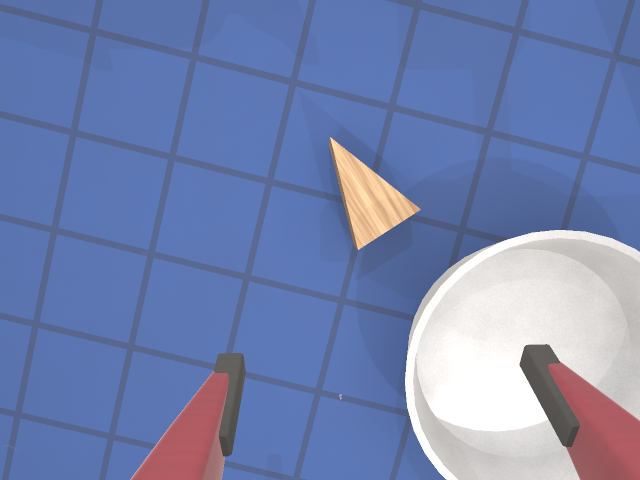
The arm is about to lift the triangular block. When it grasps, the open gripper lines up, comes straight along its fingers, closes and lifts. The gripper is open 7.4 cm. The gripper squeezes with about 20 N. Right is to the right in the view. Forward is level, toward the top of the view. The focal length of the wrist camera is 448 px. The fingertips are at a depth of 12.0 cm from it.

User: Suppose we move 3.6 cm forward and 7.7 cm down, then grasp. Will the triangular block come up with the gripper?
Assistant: No
